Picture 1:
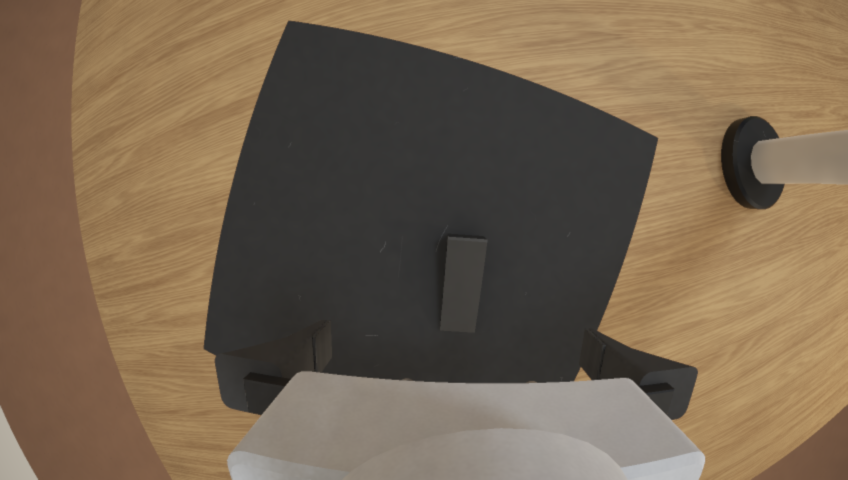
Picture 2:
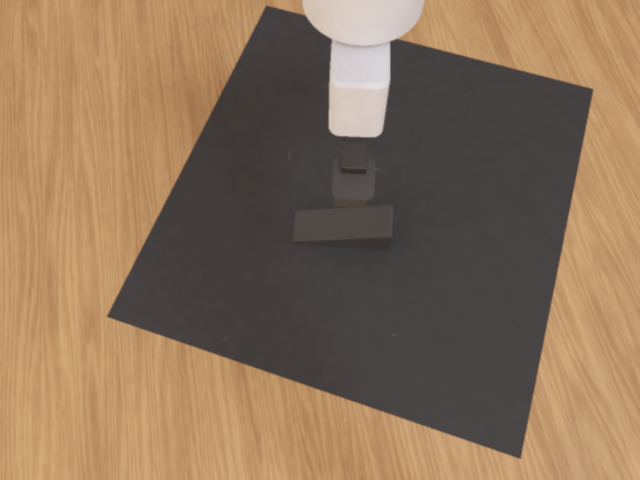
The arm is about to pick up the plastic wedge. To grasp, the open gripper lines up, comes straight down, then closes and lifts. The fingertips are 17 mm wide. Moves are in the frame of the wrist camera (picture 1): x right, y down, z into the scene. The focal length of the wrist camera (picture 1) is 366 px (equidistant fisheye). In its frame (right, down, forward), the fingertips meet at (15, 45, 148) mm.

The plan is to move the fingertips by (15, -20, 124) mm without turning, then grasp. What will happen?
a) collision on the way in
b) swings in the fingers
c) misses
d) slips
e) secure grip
e

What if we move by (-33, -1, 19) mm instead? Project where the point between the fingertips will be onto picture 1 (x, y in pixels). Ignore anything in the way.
(384, 333)

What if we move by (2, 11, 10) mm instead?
(461, 363)

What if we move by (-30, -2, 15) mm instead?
(390, 332)

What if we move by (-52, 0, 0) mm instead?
(336, 345)
